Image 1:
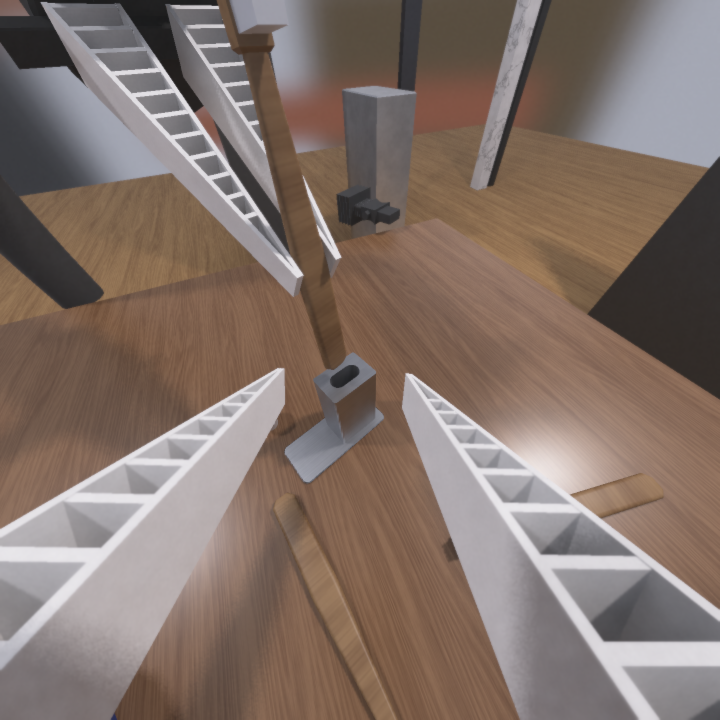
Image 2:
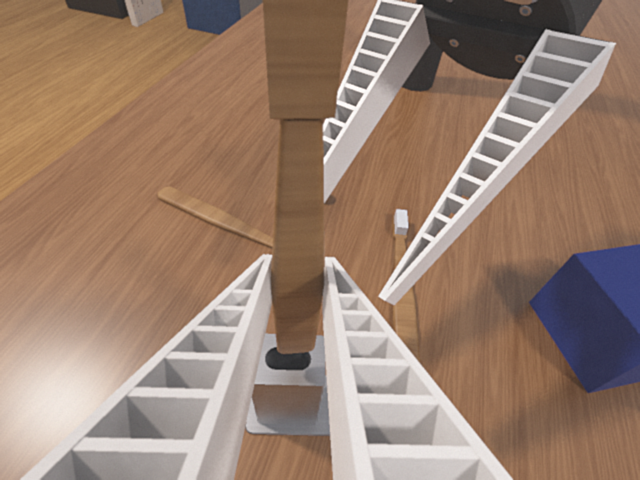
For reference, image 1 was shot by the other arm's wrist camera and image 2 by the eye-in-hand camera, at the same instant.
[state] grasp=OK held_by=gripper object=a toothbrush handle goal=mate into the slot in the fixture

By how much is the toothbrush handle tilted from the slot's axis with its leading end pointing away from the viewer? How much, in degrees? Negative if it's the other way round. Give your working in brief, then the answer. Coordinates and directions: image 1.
If it were straight, the toothbrush handle would be seen about 39° from end-on
It's seen about 44° from end-on
Its upper end leans 44 - 39 = 5° away from the viewer, so its leading end points toward the viewer
Answer: -5

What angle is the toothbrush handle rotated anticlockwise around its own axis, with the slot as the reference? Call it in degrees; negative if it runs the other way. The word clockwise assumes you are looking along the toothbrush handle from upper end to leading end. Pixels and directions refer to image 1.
7

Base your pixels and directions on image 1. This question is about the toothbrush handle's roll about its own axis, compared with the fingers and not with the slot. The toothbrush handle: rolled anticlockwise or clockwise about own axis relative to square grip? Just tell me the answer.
anticlockwise

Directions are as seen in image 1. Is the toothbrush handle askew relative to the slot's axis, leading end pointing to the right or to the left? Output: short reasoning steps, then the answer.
Leading end at (336, 364)
50 mm back along its center line: (318, 293)
If it were straight, that would be at (325, 298)
The difference has a component of 6.3 px to the left
At about 2.13 px/mm, that's 6.3 / 2.13 = 3.0 mm
Its upper end leans asin(3.0 / 50) = 3° that way, so its leading end points to the right
Answer: right

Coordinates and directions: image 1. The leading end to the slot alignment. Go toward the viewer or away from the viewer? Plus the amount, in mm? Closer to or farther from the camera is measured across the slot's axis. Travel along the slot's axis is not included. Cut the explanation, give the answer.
0.7 mm away

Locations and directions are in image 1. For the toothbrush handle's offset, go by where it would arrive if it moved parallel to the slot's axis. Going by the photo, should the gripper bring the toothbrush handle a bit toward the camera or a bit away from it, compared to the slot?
A bit away from the camera, 0.7 mm.
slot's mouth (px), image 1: (344, 375)
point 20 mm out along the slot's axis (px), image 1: (342, 356)
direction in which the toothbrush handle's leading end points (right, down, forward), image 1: [0.11, 0.69, 0.72]
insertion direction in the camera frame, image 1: [0.04, 0.63, 0.77]
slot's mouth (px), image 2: (288, 358)
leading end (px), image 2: (296, 348)
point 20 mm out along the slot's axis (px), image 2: (287, 339)
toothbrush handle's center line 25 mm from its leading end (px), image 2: (296, 328)
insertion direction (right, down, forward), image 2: [-0.06, 0.65, 0.76]
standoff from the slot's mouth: 14.0 mm
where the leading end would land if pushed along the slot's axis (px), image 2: (295, 361)
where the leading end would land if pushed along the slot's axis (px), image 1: (339, 377)
